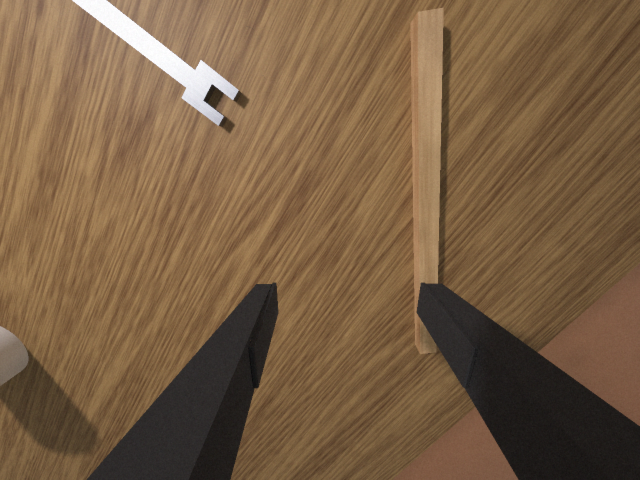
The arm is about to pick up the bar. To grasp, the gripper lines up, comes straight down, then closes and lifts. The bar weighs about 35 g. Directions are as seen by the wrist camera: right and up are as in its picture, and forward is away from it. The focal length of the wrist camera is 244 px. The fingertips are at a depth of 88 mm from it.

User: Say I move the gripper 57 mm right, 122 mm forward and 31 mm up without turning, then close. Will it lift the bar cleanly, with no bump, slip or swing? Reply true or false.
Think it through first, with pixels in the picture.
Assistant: Open fingertips: (368, 228) and (427, 228)
Their height above the table: 3 mm
Way in: a finger hits the bar at (431, 238).
Answer: false
